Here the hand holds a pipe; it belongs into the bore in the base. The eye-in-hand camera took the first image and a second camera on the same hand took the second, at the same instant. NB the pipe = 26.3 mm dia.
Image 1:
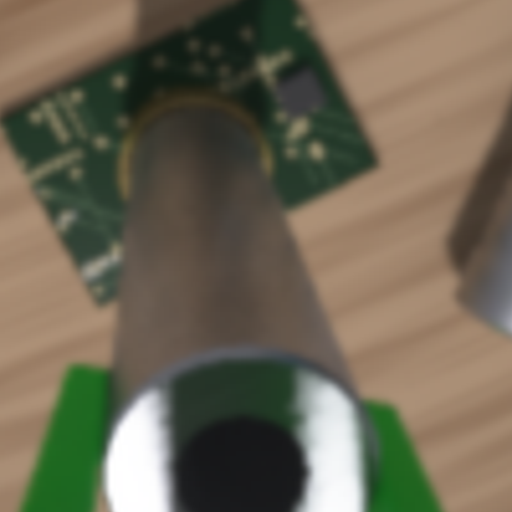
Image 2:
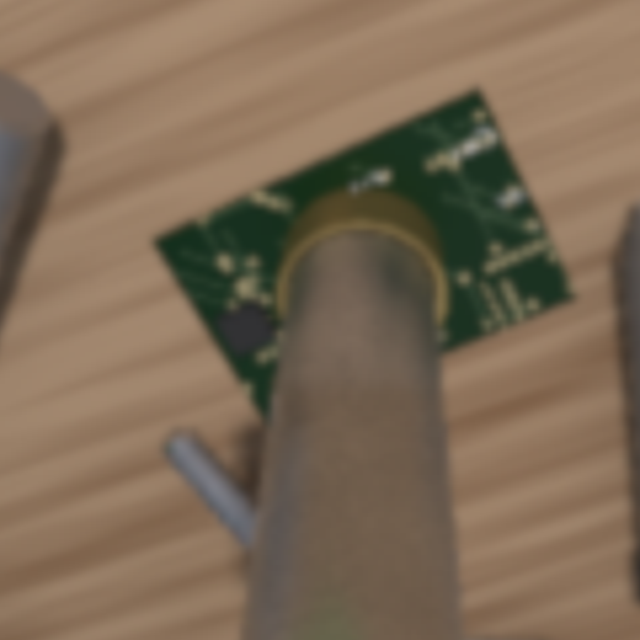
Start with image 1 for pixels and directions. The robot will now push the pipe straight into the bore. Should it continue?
Yes. It's lined up and straight, so slide it straight in.
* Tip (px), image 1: [196, 172]
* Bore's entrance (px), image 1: [195, 172]
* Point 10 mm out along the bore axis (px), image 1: [197, 183]
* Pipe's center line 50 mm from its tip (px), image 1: [206, 242]
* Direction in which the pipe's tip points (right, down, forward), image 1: [-0.04, -0.04, 1.00]
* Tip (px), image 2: [361, 300]
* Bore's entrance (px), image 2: [361, 299]
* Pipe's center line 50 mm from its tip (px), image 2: [357, 457]
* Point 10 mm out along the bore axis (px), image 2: [361, 326]
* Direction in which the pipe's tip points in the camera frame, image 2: [0.04, -0.46, 0.88]
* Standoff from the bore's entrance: 0 mm
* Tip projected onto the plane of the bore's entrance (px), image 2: [361, 299]
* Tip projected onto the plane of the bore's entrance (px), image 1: [196, 172]
